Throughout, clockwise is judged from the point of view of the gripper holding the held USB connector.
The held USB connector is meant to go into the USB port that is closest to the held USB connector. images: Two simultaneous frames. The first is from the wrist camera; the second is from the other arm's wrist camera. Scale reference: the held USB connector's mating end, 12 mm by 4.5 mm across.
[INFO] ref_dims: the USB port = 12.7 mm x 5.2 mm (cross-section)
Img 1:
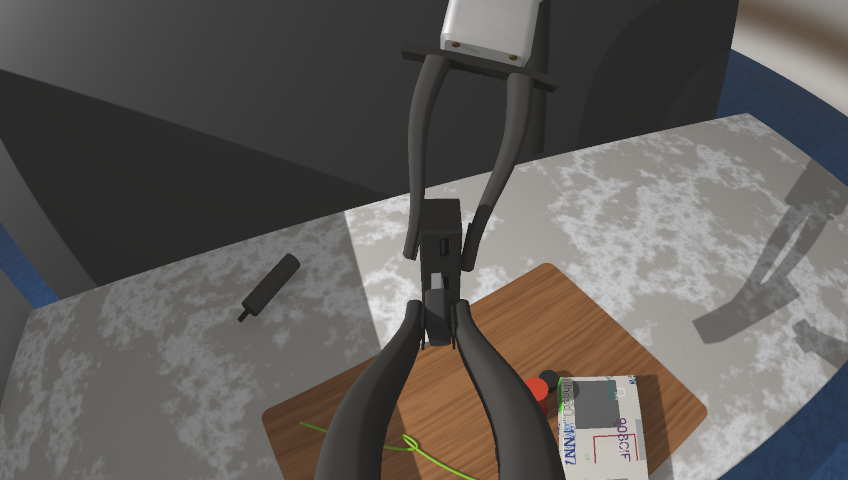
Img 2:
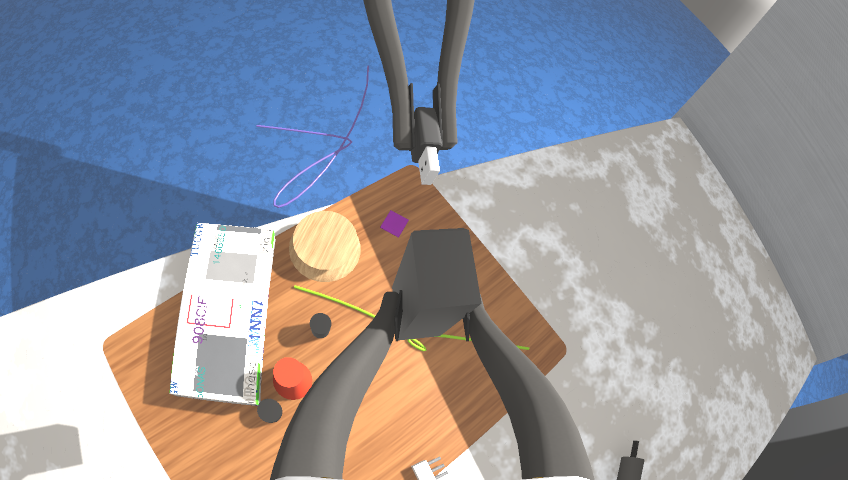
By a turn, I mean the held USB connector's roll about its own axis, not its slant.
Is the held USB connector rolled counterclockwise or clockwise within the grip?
counterclockwise
